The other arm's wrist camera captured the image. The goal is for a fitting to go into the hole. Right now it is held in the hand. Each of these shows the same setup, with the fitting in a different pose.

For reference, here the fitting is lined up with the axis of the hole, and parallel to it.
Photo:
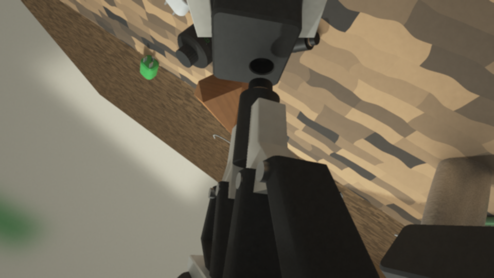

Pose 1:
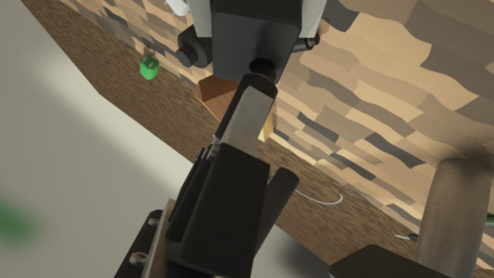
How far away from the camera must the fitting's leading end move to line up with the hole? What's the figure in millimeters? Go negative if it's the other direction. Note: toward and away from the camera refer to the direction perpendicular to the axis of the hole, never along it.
-0.7

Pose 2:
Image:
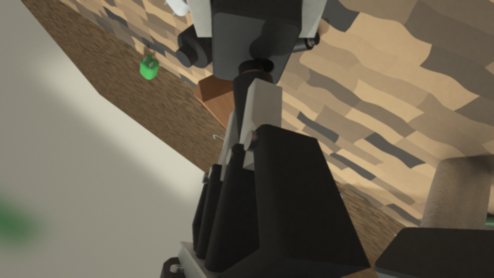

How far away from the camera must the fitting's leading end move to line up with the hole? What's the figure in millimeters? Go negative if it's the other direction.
4.2

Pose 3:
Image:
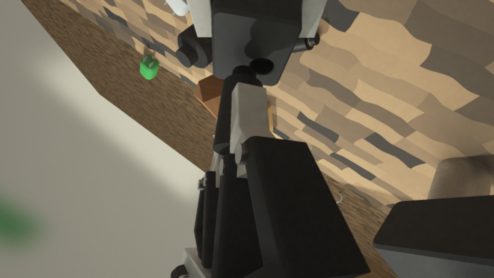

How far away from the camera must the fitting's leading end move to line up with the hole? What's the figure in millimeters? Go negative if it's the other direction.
1.9

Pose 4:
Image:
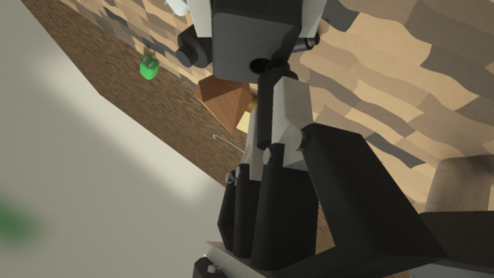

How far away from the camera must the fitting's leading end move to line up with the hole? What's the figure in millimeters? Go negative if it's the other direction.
2.9

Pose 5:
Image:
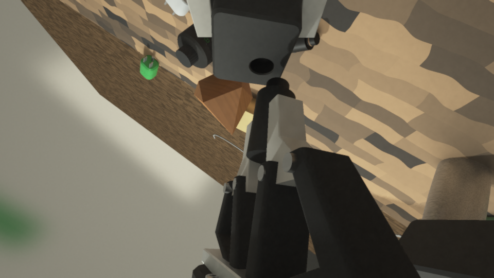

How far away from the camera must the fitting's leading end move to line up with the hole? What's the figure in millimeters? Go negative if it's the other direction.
-3.7

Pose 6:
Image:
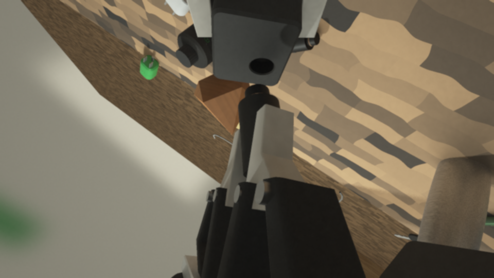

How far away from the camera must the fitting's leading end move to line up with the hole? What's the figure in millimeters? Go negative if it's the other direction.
0.6

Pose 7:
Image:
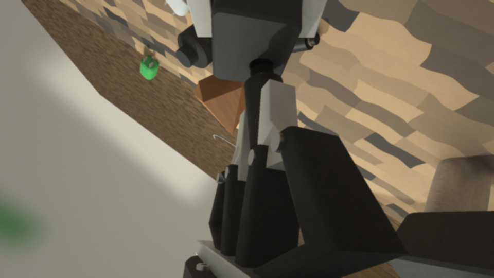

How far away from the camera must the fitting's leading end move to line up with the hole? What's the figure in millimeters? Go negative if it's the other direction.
0.0
